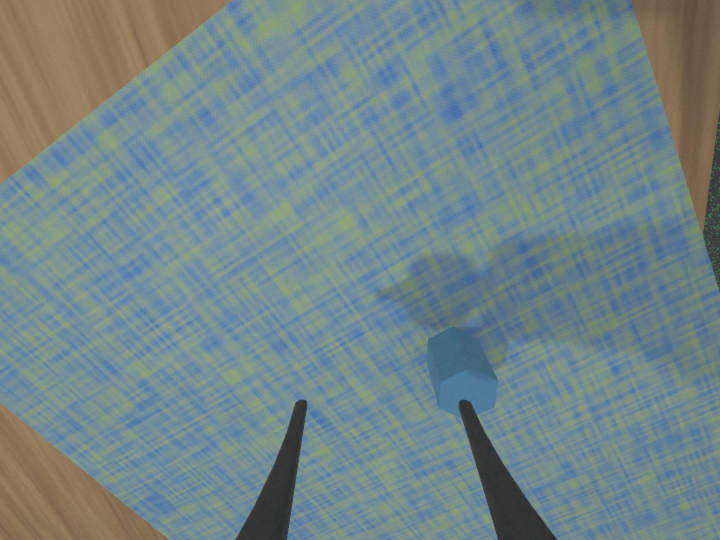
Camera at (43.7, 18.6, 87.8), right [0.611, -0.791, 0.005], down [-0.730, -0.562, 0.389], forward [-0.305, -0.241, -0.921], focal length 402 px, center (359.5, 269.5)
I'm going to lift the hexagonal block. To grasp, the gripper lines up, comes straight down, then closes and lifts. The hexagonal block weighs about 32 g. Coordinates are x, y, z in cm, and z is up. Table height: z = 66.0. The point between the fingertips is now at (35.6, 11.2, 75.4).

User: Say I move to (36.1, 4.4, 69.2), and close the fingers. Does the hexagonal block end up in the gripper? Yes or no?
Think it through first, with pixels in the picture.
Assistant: Open fingertips: (423, 380) and (527, 381)
Their height above the table: 3.2 cm
Way in: clear.
The fingers overlap it by 1.0 cm from their tips.
Width at the pads: 3.1 cm
Once gripped, the pads press on it head-on.
Weight: about 32 g
Center of mass: (459, 370), 0.2 cm horizontally from the middle of where it's gripped
The pads can hold that.
Answer: Yes
